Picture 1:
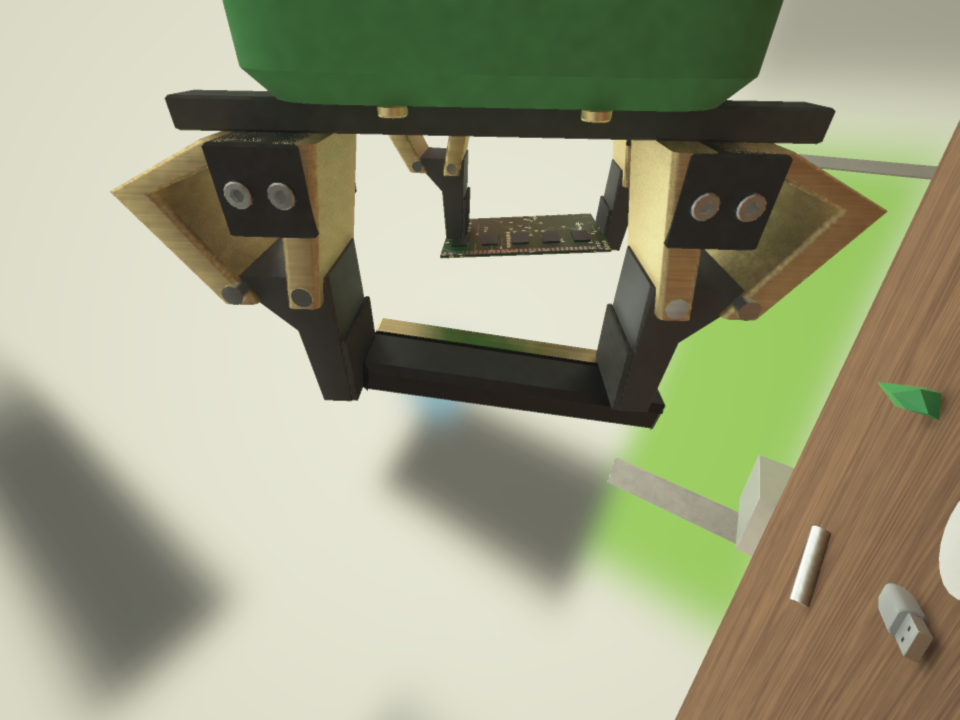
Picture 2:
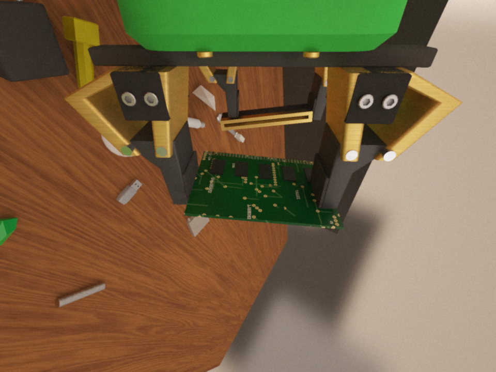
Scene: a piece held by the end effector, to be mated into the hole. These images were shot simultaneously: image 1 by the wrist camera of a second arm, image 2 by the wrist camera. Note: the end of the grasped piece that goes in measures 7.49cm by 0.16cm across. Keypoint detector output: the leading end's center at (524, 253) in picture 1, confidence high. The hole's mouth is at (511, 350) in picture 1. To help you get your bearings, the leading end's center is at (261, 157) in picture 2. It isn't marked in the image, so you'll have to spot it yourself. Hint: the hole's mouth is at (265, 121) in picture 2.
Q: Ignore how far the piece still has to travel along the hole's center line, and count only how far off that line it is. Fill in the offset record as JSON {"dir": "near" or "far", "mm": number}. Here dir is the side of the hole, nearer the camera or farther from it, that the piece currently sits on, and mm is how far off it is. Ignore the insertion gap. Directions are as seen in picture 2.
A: {"dir": "near", "mm": 4.2}
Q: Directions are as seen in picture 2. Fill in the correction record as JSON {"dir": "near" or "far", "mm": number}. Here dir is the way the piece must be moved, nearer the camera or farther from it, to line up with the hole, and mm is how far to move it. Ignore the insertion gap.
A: {"dir": "far", "mm": 4.2}
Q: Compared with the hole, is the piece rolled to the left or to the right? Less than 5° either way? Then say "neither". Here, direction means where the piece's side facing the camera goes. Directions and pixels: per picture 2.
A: Right
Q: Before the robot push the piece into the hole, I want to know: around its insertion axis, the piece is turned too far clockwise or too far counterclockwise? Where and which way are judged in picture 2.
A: Too far clockwise
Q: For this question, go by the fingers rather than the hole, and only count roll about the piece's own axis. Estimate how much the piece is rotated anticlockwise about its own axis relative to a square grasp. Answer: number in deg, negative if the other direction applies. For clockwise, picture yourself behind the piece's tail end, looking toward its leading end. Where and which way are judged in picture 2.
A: -6
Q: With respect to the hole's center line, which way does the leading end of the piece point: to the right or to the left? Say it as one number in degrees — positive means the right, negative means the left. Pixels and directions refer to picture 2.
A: 1
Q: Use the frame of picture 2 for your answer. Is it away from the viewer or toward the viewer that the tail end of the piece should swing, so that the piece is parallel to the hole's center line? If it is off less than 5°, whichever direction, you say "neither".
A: neither
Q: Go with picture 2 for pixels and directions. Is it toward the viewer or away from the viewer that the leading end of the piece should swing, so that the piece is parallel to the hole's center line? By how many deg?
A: Away, 2°
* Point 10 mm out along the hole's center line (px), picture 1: (511, 332)
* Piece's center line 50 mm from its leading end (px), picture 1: (520, 220)
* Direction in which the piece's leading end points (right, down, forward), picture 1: [-0.05, 0.55, -0.83]
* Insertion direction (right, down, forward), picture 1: [-0.04, 0.59, -0.81]
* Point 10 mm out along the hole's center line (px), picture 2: (266, 125)
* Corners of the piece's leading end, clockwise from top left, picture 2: (206, 150), (315, 161), (315, 163), (206, 152)
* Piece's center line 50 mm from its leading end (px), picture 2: (264, 213)
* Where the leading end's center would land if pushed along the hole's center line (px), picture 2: (257, 118)
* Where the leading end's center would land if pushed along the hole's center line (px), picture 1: (536, 343)
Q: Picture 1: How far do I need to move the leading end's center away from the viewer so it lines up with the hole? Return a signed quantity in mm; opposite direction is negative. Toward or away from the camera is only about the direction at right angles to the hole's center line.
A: 1.6
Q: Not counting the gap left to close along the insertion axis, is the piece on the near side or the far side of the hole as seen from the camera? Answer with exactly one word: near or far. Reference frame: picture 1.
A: near
